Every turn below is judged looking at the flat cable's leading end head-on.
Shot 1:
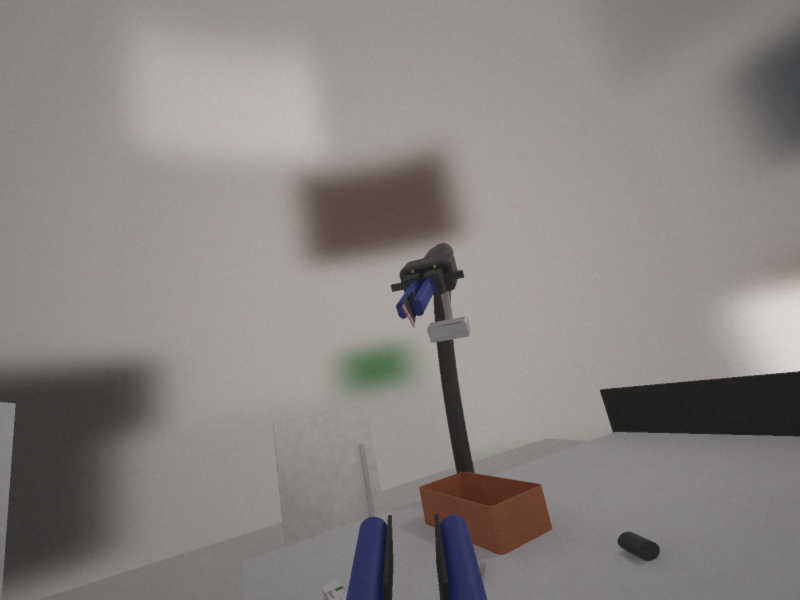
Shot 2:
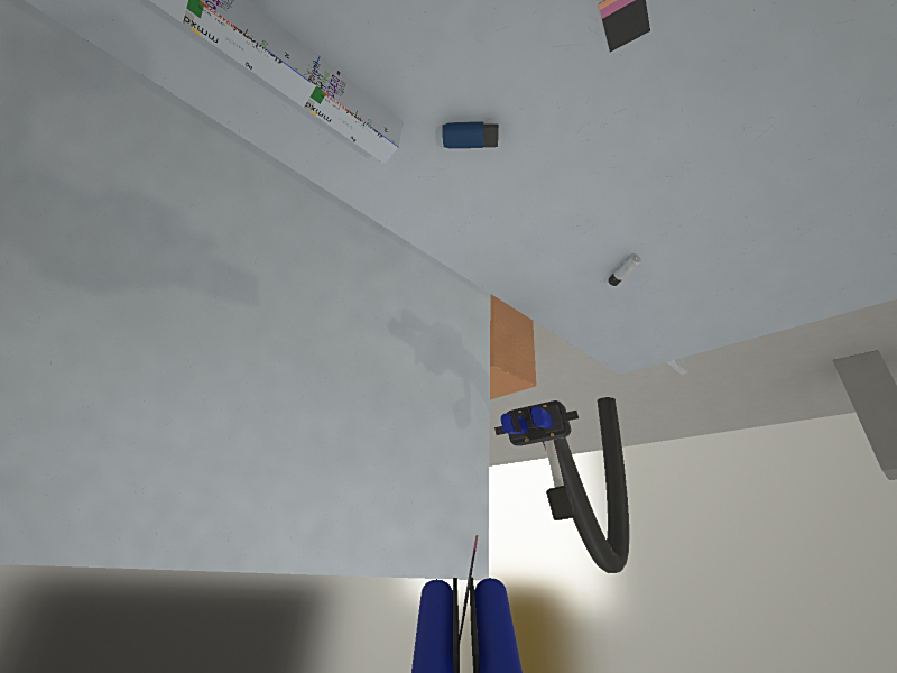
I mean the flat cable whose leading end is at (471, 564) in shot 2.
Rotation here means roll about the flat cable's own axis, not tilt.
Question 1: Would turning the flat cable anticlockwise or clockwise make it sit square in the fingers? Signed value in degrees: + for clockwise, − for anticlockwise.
11
